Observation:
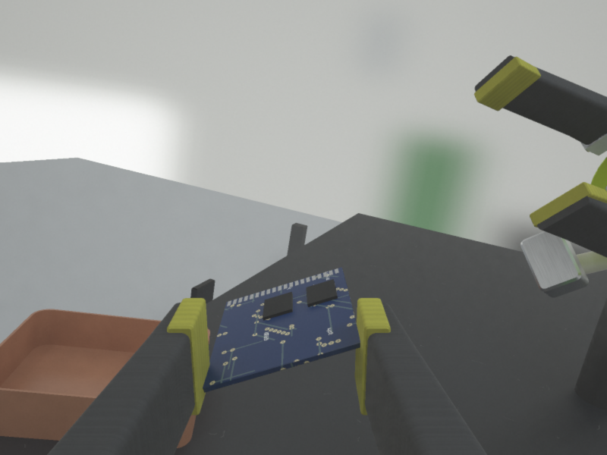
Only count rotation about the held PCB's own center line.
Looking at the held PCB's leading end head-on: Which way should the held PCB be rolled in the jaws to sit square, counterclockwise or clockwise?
Counterclockwise
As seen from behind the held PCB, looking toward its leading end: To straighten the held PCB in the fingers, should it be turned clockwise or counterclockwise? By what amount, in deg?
Clockwise, 18°
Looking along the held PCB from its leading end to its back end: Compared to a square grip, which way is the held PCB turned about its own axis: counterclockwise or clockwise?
Clockwise
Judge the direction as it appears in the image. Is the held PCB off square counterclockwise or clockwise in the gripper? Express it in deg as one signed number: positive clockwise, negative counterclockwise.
-18
